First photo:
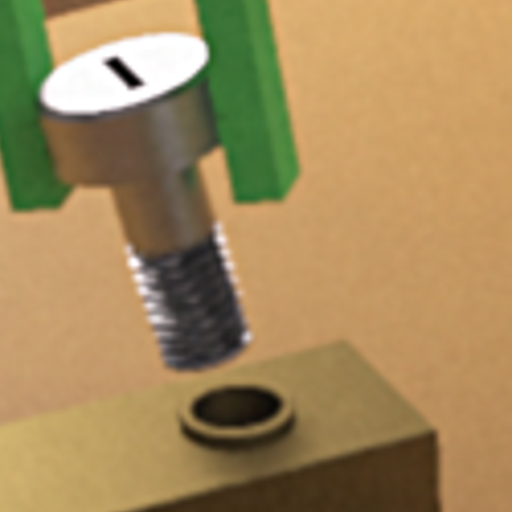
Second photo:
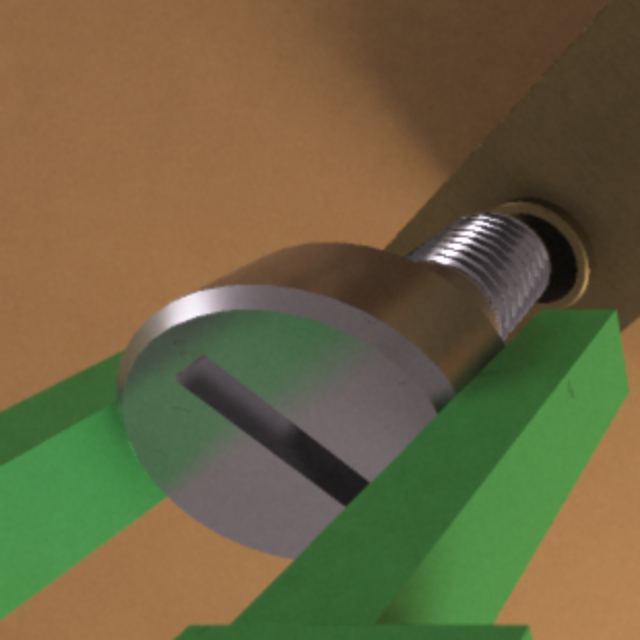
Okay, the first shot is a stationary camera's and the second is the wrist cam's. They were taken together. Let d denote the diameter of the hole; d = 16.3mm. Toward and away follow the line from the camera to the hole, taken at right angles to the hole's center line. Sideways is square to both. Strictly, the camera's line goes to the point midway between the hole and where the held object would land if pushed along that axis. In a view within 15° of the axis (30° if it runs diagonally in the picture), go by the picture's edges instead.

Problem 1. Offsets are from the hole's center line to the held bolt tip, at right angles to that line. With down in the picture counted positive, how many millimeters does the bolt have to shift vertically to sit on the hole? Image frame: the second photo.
2.7 mm
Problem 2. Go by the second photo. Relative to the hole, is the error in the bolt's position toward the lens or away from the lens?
Toward the lens
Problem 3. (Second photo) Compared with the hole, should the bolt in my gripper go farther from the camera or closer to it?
It should go farther from the camera.
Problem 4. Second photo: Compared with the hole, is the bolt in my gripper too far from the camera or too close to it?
It's too close to the camera.
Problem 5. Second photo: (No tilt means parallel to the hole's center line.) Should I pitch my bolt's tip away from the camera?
No.
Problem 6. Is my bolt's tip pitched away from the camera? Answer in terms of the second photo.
Yes.
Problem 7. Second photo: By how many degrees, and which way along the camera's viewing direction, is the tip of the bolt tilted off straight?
11° away from the camera
